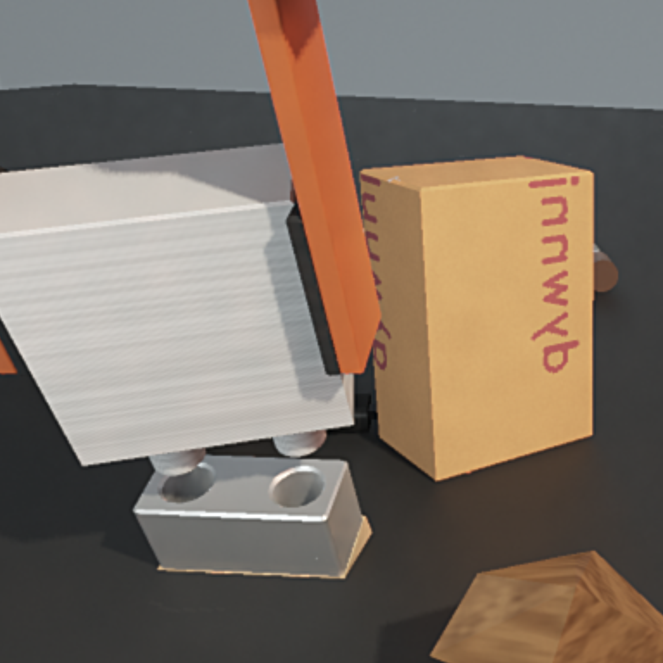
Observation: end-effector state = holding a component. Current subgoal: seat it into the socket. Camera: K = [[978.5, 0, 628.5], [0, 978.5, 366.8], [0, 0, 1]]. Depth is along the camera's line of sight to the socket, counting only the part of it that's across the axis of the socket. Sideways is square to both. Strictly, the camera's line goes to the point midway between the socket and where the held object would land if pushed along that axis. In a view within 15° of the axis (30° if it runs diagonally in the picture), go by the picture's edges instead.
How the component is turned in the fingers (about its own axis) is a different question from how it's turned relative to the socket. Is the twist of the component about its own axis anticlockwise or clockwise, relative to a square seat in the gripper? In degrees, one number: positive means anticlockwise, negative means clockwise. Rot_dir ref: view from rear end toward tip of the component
12
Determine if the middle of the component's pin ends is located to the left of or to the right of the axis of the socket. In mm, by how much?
2 mm right
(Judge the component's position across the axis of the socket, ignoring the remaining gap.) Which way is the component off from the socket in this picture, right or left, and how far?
Right, 2 mm
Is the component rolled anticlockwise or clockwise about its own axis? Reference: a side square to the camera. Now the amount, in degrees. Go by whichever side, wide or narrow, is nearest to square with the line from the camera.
18° clockwise
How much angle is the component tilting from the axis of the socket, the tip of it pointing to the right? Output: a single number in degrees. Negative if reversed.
1
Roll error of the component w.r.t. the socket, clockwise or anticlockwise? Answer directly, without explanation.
anticlockwise
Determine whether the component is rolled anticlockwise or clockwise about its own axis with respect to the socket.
anticlockwise
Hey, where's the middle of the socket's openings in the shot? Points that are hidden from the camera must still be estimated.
(242, 484)
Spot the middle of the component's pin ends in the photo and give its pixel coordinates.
(241, 450)
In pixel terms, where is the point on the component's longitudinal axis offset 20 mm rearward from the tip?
(204, 352)
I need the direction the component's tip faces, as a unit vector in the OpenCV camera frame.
[0.00, 0.75, 0.67]
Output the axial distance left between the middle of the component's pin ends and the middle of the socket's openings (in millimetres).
8
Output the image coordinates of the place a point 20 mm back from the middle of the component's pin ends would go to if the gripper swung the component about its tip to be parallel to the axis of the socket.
(205, 351)
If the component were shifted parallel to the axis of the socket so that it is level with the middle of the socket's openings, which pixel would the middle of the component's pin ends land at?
(254, 483)
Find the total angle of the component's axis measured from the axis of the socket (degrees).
1
